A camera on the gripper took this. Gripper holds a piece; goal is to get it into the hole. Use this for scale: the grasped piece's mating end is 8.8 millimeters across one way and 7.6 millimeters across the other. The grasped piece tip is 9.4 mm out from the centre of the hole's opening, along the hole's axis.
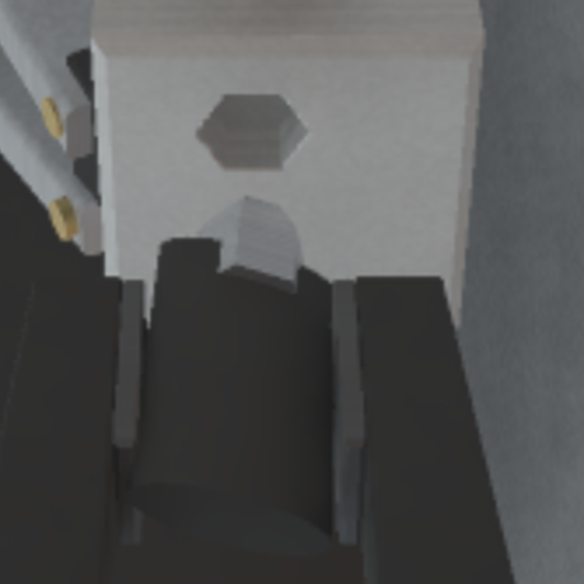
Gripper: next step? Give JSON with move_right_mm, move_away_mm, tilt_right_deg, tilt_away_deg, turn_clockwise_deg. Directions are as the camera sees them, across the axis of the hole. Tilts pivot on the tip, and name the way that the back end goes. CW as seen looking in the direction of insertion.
{"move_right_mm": 0.1, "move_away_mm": 0.0, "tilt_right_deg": 4, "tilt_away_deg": -2, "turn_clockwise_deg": -20}
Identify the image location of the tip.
(253, 219)
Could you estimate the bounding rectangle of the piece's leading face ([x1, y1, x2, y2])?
[221, 196, 284, 241]
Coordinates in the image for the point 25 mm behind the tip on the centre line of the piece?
(229, 514)
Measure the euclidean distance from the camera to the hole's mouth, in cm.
14.9 cm
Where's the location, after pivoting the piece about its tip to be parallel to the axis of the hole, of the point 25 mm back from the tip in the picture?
(257, 505)
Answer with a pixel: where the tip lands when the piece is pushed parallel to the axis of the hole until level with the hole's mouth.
(251, 133)
